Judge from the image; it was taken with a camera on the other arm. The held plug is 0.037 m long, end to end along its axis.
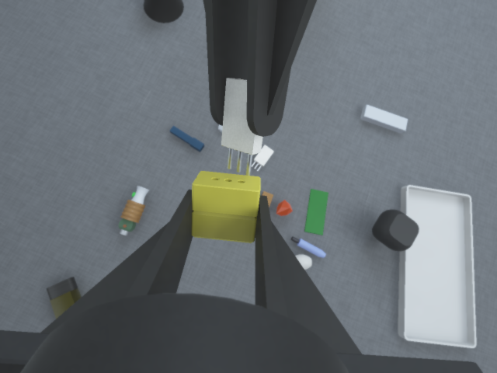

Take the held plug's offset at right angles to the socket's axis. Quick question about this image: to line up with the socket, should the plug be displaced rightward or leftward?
It should be displaced leftward.
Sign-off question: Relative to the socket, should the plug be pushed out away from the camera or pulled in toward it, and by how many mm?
In toward the camera, 10.1 mm
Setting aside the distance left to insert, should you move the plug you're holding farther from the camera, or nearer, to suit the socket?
Nearer
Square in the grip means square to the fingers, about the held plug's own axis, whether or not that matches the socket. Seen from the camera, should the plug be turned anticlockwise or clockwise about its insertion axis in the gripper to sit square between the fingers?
Clockwise
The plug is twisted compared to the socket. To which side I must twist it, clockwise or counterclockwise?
Counterclockwise
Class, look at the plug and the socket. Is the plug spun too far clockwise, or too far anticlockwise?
clockwise
